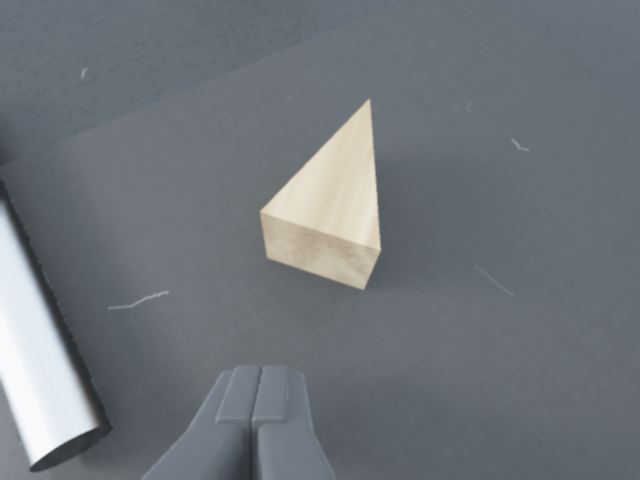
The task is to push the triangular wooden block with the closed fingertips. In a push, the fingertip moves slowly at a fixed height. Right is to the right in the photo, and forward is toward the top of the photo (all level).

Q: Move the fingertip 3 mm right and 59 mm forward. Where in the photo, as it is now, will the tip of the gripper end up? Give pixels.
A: (282, 221)

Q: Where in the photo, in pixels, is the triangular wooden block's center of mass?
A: (333, 209)

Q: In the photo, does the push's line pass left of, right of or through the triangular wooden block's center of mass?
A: Left of it

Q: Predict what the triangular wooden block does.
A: It slides, and turns clockwise by about 25° (seen from above).
